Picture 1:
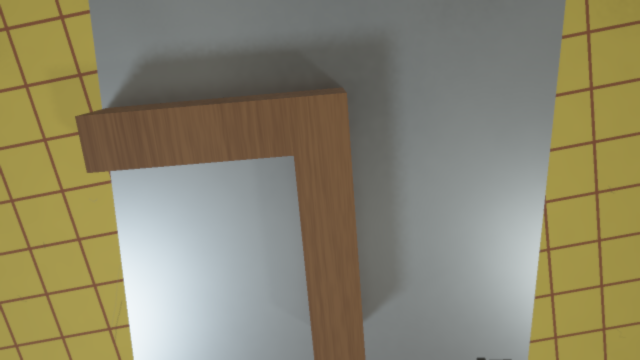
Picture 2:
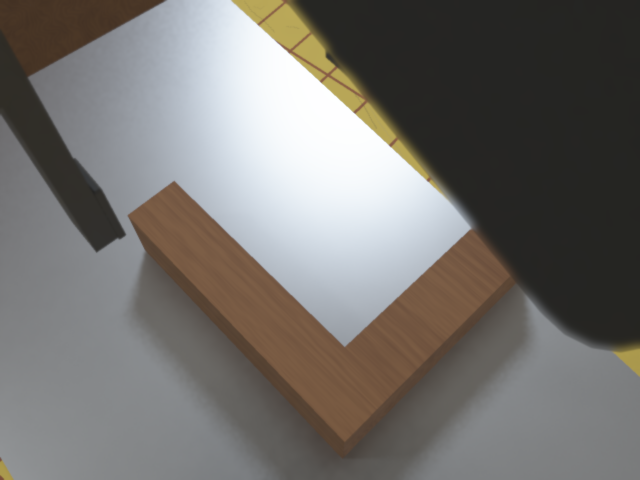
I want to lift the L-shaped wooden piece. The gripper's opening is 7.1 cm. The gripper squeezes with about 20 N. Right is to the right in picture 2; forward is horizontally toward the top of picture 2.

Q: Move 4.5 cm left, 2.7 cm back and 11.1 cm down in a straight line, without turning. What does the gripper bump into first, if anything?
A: The L-shaped wooden piece
